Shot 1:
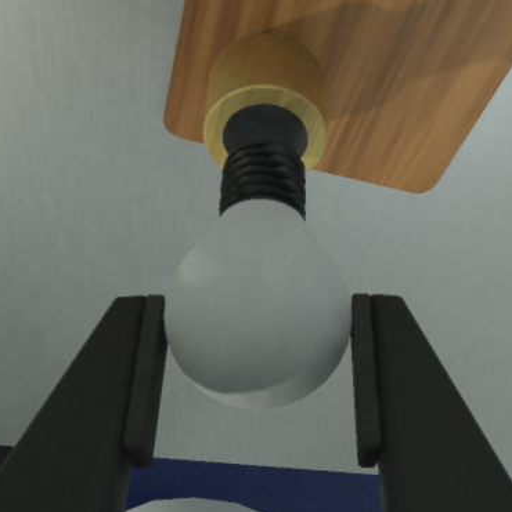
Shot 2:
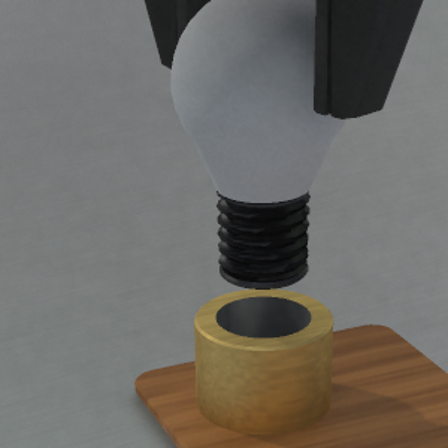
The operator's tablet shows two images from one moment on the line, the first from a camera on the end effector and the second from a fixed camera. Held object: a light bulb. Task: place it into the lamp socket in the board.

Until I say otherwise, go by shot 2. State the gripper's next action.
It's lined up and straight, so push it straight in.
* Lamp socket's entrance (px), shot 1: (265, 139)
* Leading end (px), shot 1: (264, 170)
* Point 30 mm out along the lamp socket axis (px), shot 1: (260, 272)
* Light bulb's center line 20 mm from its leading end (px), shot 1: (260, 261)
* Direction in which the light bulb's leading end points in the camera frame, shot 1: [0.00, -0.82, 0.57]
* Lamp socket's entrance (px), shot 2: (263, 316)
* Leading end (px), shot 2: (263, 272)
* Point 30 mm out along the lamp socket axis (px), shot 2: (264, 131)
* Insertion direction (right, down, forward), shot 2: [0.05, 0.88, 0.46]
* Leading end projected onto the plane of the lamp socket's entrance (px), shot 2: (263, 316)
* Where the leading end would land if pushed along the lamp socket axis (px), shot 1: (265, 140)
